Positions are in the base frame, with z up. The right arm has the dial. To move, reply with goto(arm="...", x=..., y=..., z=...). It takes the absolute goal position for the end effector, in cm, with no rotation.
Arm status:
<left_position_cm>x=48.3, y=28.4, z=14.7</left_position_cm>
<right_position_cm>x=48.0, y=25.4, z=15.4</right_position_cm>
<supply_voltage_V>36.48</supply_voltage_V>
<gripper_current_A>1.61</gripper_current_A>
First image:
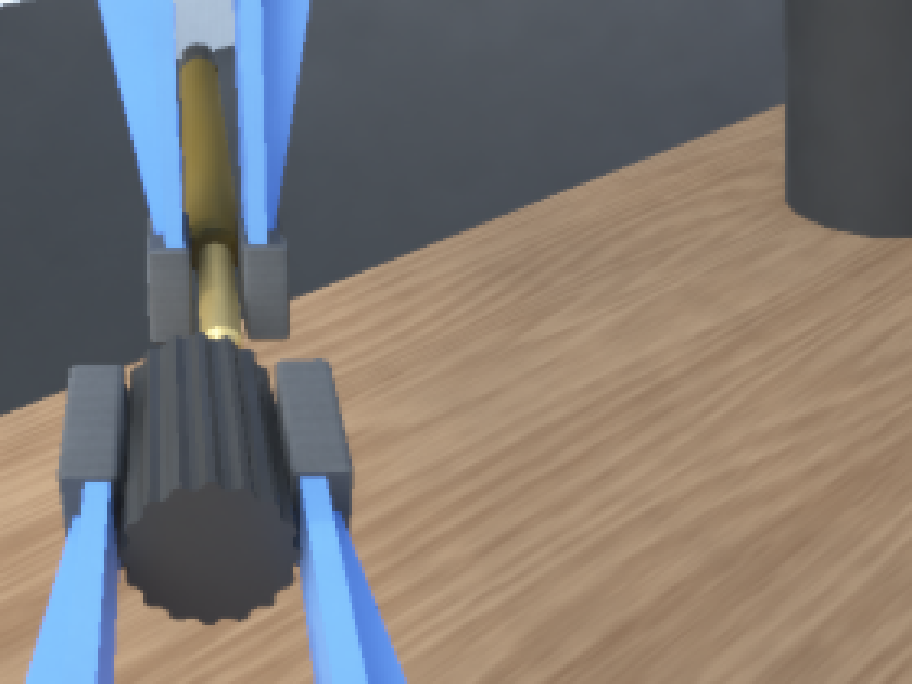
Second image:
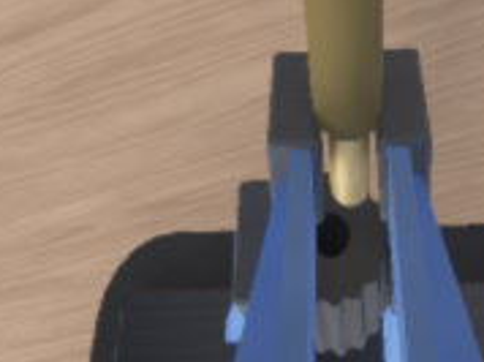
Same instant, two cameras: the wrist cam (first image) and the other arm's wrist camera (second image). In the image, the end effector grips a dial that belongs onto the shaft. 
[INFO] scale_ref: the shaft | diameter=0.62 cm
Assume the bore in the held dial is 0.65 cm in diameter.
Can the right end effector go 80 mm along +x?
goto(arm="right", x=56.0, y=25.4, z=15.4)
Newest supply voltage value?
36.48 V
